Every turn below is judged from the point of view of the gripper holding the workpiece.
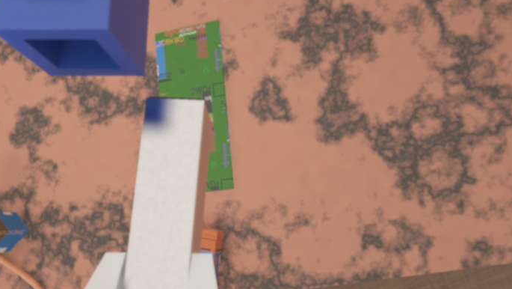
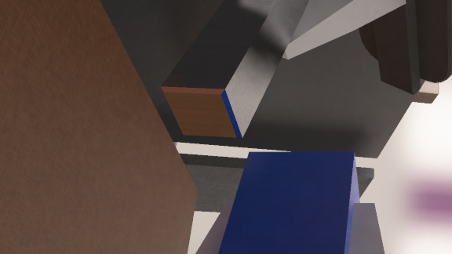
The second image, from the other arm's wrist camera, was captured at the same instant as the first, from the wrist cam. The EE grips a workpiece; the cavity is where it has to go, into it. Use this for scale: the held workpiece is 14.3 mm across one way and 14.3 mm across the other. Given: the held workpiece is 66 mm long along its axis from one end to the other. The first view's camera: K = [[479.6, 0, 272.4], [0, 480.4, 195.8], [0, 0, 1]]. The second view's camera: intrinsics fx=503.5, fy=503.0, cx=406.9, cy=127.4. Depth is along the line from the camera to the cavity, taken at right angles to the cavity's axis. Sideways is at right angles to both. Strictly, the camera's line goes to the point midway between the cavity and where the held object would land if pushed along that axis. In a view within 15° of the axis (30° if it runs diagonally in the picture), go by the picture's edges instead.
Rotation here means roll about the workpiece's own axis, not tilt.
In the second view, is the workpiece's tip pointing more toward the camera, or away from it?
toward
